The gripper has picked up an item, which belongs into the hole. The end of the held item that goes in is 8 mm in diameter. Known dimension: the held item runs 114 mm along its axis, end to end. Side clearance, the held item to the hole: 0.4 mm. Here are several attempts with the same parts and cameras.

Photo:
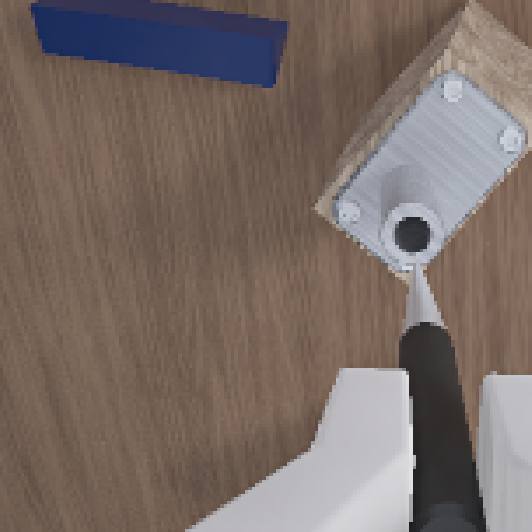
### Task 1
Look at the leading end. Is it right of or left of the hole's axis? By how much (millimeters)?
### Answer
0 mm

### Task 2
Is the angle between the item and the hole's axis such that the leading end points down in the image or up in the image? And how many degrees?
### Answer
0°
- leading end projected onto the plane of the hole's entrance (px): (413, 234)

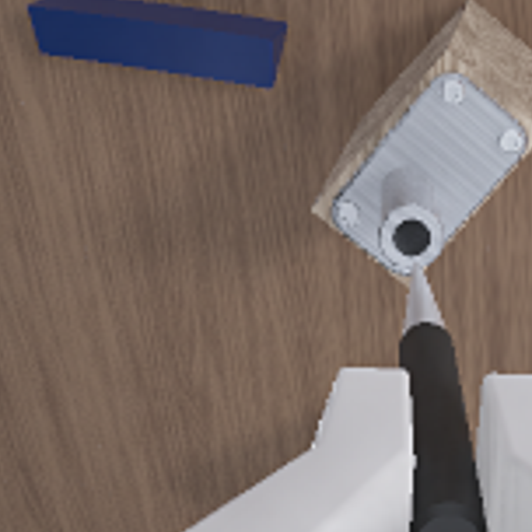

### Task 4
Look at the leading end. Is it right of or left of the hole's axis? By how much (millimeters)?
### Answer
0 mm

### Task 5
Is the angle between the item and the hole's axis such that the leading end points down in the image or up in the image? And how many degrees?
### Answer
0°
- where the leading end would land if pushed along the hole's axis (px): (413, 237)
